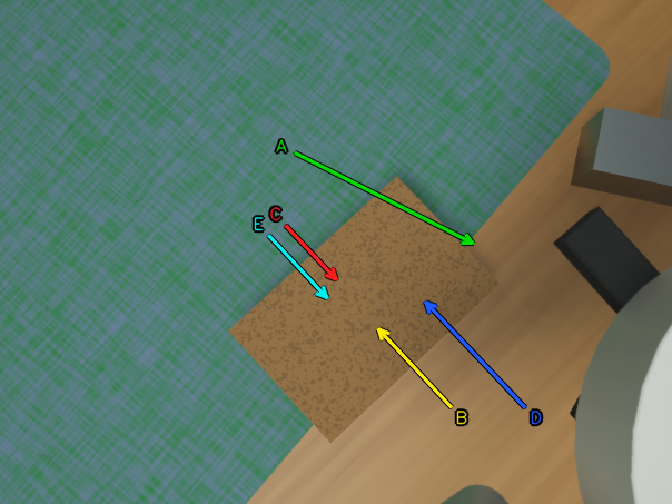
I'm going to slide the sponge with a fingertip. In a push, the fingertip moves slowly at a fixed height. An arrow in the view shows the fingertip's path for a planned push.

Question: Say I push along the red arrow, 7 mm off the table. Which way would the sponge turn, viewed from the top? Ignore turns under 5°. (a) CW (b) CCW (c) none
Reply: c
